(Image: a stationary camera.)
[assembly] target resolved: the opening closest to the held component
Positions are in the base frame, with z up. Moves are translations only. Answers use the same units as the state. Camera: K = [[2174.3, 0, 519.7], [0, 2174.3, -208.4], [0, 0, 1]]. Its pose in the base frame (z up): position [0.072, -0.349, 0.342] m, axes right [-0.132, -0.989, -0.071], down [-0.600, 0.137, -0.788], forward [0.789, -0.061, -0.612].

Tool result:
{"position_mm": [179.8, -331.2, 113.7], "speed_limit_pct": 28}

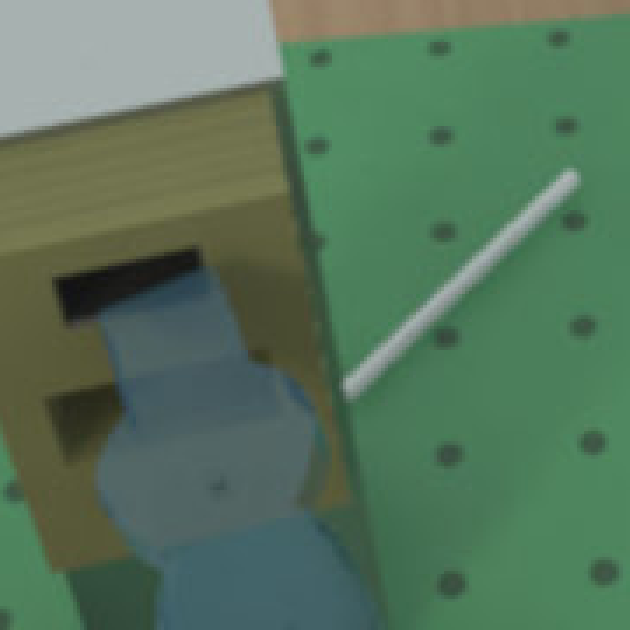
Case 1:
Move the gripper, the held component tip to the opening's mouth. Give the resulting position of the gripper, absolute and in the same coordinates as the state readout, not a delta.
[182.6, -327.5, 113.7]
